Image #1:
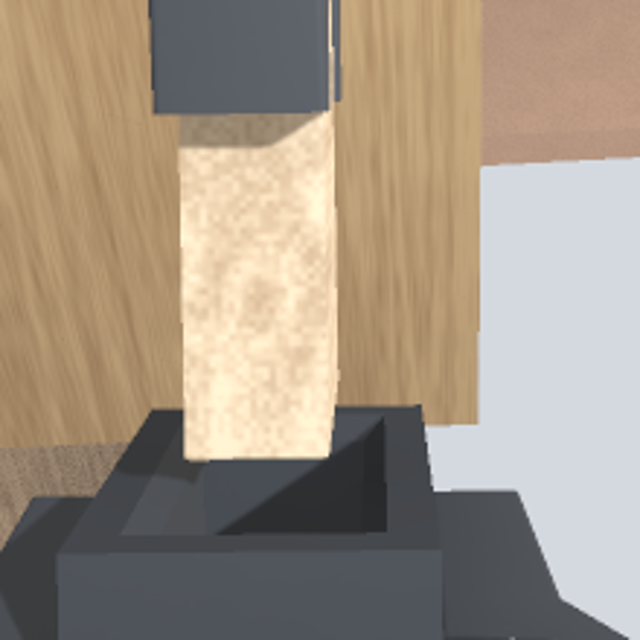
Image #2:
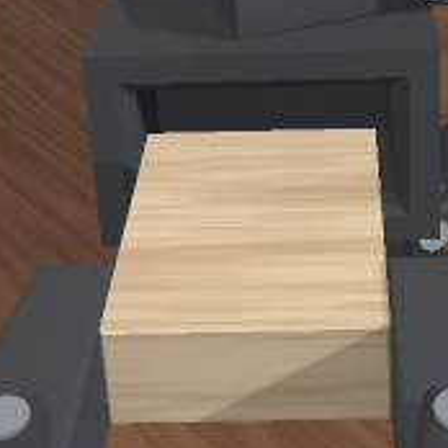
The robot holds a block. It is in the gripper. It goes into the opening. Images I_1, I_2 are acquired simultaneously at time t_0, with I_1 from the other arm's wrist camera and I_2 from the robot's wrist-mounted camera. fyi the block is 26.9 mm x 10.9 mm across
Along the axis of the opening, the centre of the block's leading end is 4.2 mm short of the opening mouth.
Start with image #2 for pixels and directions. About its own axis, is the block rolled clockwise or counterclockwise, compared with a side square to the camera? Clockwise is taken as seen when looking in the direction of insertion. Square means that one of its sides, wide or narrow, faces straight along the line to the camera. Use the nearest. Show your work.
Across its leading end, its midline runs from (152, 172) to (375, 166)
Square to the camera, that would run from (152, 160) to (375, 177)
So it's rolled about 7° counterclockwise
Answer: Counterclockwise

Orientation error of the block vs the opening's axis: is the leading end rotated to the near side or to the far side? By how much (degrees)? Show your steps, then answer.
Leading end at (263, 169)
30 mm back along its center line: (250, 334)
If it were straight, that would be at (250, 334)
The difference has a component of 0.0 px to the near side
At about 8.31 px/mm, that's 0.0 / 8.31 = 0.0 mm
Its back end leans asin(0.0 / 30) = 0° that way
Answer: 0 deg

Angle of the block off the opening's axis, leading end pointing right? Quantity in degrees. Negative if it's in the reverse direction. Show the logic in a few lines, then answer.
Leading end at (263, 169)
30 mm back along its center line: (250, 334)
If it were straight, that would be at (250, 334)
The difference has a component of 0.0 px left
At about 10.18 px/mm, that's 0.0 / 10.18 = 0.0 mm
Its back end leans asin(0.0 / 30) = 0° that way
Answer: 0
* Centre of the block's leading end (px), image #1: (270, 417)
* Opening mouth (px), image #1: (271, 466)
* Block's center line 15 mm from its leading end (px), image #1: (266, 241)
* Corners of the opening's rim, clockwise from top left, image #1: (202, 422), (363, 419), (360, 524), (151, 526)
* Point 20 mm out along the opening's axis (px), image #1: (266, 232)
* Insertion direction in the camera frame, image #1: [0.02, 1.00, 0.01]
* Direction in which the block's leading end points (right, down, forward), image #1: [0.02, 1.00, 0.01]
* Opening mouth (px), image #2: (265, 151)
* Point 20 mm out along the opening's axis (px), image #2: (257, 247)
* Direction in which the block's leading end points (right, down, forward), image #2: [0.01, -0.36, 0.93]
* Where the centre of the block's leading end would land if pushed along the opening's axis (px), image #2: (265, 151)
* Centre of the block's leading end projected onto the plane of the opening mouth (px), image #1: (271, 466)
